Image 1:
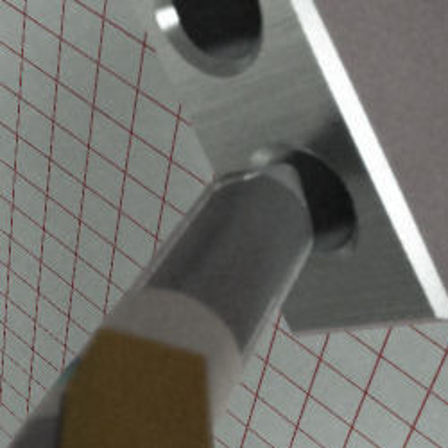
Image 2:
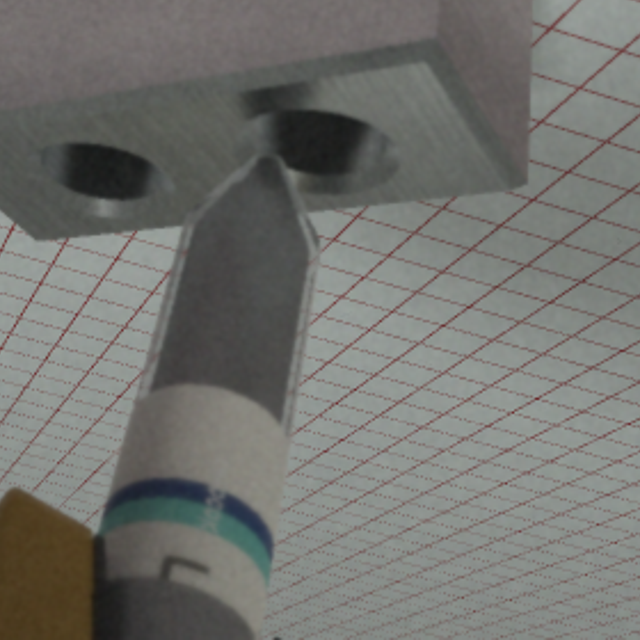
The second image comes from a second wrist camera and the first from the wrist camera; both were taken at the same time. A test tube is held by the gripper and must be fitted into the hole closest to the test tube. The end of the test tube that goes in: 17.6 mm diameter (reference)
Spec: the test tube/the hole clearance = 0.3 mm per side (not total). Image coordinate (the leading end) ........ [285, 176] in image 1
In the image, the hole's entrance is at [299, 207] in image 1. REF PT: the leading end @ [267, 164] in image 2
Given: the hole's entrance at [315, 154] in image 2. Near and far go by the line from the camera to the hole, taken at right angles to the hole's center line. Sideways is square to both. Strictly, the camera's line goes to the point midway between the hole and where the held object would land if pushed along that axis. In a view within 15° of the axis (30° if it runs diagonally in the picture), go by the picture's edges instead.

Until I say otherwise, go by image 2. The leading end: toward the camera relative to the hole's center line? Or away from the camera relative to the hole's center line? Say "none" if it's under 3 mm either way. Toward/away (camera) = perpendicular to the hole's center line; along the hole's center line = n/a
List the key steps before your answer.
Image 2: leading end at [267, 164], hole at [315, 154]
Image 1: leading end at [285, 176], hole at [299, 207]
Let g be the gap along the axis, d the offset away from image 2's camera, and s the offset to the right in image 2
s ≈ -6.1 mm
In image 2 it looks 2.1 mm out along the axis: 0.86 g + 0.5 d + 0.01 s = 2.1
In image 1 it looks -5.1 mm across the axis (down is positive): -0.7 d + 0.71 s = -5.1
Solving: g = 1.9 mm, d = 1.1 mm
So: none
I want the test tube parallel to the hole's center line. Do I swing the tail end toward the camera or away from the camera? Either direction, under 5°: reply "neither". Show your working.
If it were straight, the test tube would be seen about 61° from end-on
It's seen about 41° from end-on
Its tail end leans 61 - 41 = 20° toward the camera, so its leading end points away from the camera
So: away
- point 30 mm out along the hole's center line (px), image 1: [173, 300]
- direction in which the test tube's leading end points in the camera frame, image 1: [0.35, -0.42, 0.84]
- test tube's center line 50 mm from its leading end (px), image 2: [203, 460]
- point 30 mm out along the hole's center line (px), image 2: [291, 364]
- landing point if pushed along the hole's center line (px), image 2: [269, 152]
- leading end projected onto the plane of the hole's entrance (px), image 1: [292, 171]
